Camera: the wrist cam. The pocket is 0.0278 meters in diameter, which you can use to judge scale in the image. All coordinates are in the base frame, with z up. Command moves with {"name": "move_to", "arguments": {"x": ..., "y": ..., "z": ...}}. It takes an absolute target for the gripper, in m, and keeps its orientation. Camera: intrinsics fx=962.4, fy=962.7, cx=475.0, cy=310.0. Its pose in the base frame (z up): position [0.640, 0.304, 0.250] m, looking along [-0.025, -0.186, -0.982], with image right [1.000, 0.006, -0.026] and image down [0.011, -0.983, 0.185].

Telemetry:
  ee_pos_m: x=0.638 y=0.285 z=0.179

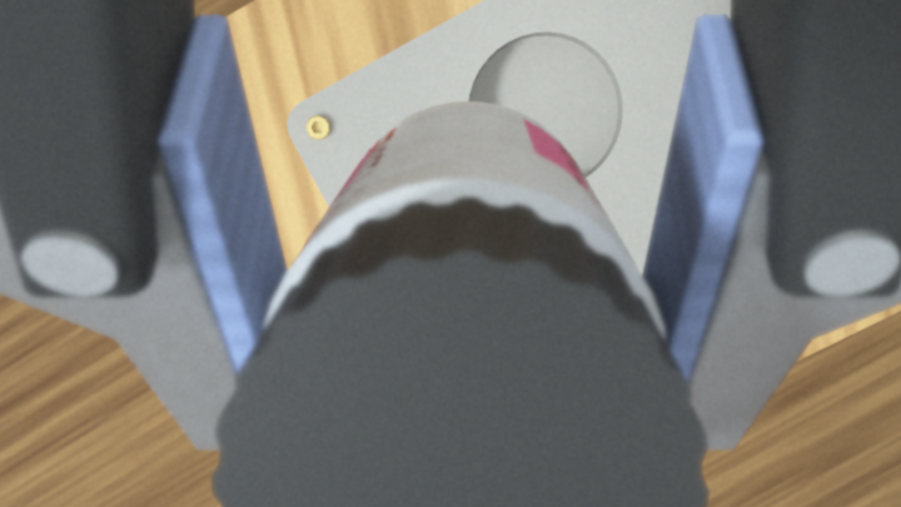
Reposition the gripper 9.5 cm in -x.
{"name": "move_to", "arguments": {"x": 0.543, "y": 0.285, "z": 0.179}}

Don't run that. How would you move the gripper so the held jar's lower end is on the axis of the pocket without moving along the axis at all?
{"name": "move_to", "arguments": {"x": 0.649, "y": 0.298, "z": 0.179}}
